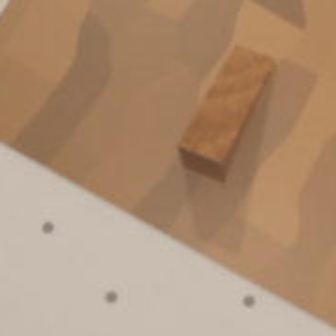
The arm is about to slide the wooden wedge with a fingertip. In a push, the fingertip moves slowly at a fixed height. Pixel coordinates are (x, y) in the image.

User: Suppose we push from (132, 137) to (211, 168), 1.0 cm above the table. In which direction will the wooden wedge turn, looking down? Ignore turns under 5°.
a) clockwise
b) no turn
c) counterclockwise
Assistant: c
